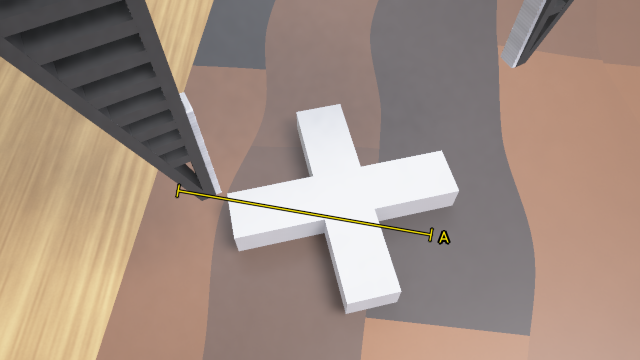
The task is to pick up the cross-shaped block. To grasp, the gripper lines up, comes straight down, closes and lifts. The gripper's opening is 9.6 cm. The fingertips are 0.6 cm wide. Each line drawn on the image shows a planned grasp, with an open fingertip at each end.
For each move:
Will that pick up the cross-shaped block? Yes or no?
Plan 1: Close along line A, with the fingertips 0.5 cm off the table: Yes
